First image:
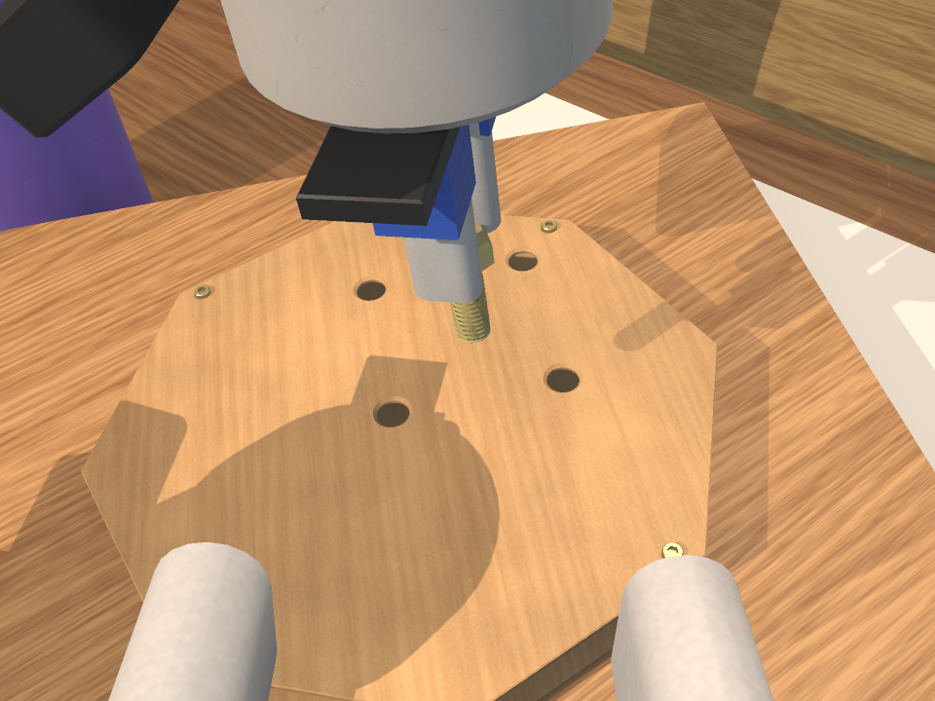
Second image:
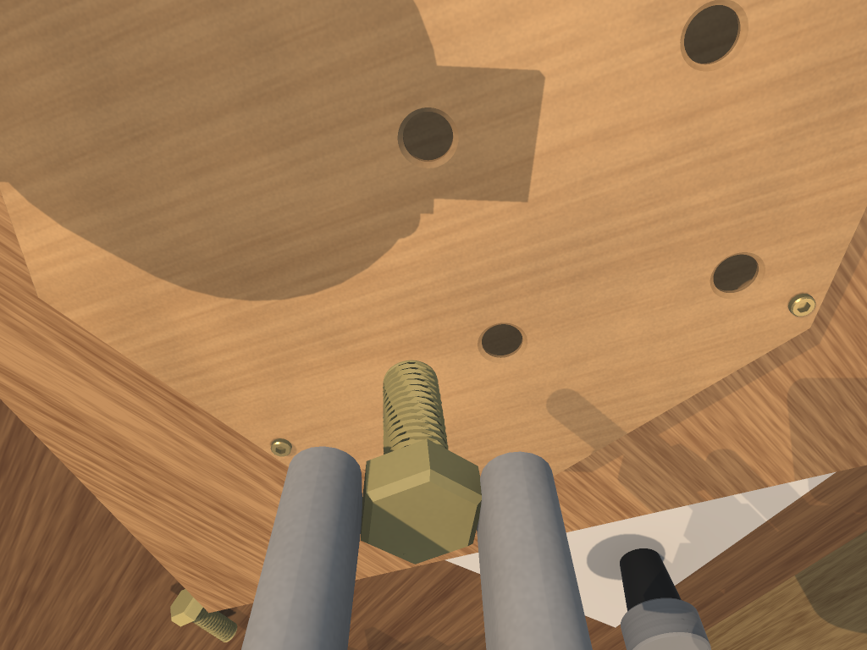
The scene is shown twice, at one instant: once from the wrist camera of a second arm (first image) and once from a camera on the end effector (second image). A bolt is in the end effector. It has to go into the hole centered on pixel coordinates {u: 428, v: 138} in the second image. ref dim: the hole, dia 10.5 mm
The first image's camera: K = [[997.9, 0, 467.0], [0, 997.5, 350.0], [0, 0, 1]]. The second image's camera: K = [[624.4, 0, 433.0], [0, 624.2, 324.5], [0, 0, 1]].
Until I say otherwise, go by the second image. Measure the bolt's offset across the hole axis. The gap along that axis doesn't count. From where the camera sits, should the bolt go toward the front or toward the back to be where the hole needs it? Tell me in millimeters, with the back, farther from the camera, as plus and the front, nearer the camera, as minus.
-29.9 mm
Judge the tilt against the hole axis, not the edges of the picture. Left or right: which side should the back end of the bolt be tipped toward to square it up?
Left
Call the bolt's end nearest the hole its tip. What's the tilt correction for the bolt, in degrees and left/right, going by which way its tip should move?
4° right
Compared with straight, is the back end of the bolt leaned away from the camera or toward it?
Toward the camera
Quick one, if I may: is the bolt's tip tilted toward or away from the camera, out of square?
Away
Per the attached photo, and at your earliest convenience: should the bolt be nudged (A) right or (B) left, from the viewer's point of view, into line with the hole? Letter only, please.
A
